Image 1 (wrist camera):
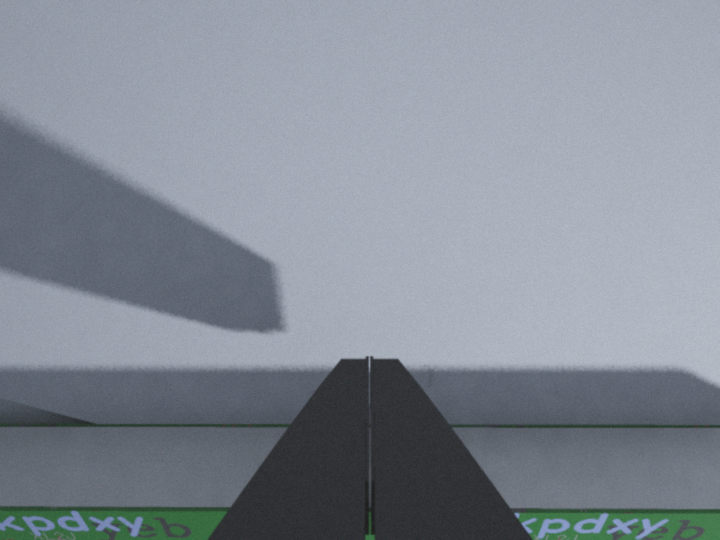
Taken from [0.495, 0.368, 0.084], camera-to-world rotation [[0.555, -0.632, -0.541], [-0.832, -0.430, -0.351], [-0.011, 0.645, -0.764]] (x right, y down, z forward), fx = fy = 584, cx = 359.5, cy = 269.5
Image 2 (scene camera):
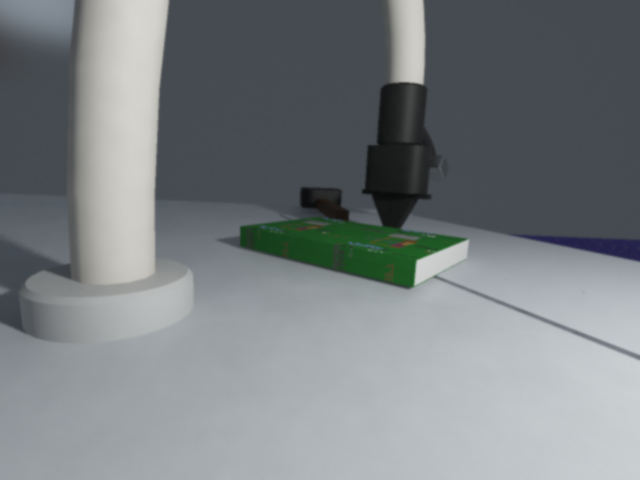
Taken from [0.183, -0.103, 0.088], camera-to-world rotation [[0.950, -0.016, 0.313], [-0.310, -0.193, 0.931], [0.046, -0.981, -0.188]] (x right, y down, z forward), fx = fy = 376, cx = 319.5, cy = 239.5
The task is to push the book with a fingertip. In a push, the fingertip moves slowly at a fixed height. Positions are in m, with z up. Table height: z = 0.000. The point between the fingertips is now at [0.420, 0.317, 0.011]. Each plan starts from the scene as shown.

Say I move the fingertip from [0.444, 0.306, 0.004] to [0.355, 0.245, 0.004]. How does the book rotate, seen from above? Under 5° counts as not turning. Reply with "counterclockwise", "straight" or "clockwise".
clockwise

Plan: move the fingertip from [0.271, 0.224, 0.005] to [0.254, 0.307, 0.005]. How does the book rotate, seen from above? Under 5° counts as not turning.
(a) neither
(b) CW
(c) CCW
b

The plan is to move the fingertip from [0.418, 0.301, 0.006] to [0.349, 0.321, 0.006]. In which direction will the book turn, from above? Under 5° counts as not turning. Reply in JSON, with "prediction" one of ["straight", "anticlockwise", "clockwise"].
{"prediction": "anticlockwise"}

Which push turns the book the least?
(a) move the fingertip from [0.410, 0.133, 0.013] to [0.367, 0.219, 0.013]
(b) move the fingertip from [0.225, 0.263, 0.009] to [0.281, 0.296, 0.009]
(a)

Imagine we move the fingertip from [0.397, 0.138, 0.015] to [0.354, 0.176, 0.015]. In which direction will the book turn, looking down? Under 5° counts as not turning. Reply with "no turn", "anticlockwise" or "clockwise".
clockwise
